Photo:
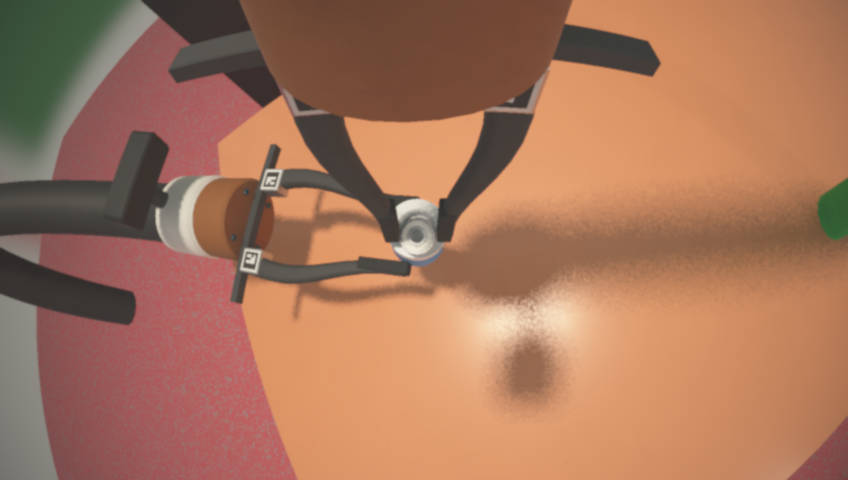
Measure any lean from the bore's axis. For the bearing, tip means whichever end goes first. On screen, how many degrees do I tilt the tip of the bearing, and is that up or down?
11°, down
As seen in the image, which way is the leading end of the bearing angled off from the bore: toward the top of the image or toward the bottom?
top
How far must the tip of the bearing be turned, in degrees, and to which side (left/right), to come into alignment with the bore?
13 degrees, left
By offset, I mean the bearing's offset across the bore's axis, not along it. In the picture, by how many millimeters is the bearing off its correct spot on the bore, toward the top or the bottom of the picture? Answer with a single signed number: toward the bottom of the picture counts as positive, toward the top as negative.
+5.4 mm
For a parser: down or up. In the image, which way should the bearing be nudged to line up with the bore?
up
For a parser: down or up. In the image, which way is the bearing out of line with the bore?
down
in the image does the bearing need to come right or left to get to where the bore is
left
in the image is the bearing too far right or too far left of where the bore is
too far right
